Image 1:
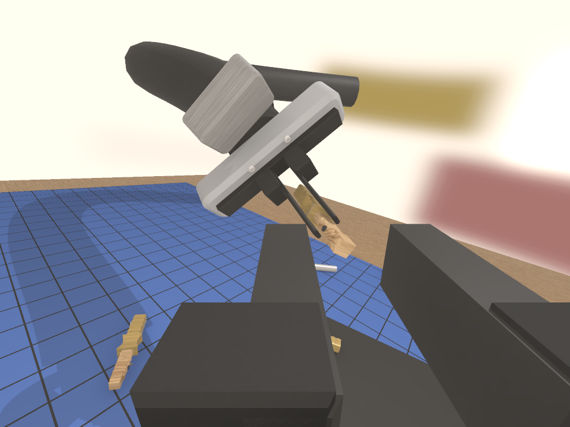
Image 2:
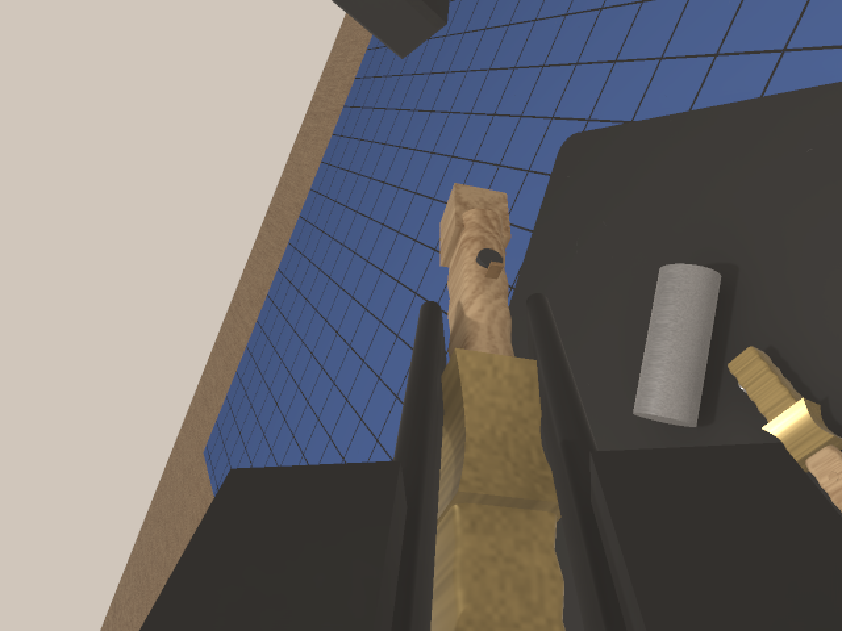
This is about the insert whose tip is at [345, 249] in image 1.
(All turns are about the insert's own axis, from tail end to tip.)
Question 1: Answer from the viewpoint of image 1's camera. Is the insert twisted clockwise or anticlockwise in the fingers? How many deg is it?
Anticlockwise, 20°
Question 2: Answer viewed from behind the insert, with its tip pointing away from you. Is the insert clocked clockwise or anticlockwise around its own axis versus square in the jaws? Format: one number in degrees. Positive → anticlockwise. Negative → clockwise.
-20
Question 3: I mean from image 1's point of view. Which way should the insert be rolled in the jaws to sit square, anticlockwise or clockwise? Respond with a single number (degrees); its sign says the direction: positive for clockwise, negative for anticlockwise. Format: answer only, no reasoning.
20
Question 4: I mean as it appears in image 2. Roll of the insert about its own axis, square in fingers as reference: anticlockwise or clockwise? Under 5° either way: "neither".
Clockwise
